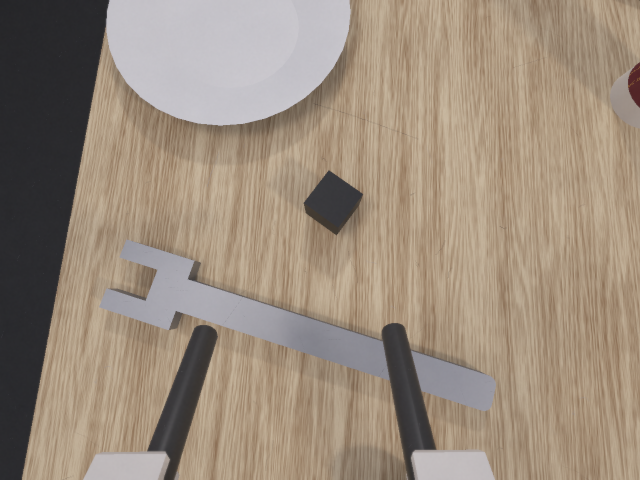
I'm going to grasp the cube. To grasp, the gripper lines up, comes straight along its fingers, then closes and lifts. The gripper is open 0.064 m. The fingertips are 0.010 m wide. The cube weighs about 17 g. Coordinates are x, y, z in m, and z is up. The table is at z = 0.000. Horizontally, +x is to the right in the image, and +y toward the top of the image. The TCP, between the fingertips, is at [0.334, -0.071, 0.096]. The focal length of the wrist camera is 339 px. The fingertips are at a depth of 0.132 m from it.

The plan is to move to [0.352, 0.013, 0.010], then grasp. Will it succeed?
Yes

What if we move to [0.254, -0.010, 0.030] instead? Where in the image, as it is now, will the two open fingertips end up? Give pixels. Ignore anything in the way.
[127, 218] and [230, 217]

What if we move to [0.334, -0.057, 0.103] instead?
[214, 294] and [383, 292]
